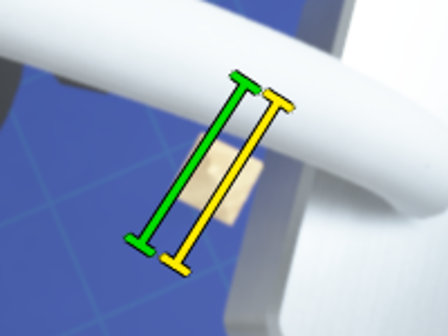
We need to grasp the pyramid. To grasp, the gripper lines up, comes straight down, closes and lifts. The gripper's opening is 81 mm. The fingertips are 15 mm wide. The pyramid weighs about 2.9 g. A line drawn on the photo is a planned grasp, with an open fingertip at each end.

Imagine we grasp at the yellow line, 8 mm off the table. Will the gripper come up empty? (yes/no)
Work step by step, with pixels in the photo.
Open fingertips: [175, 264] and [278, 100]
Way in: clear.
The fingers overlap it by 6 mm from their tips.
They meet a corner or a slope.
That's too steep for friction to hold.
Answer: yes
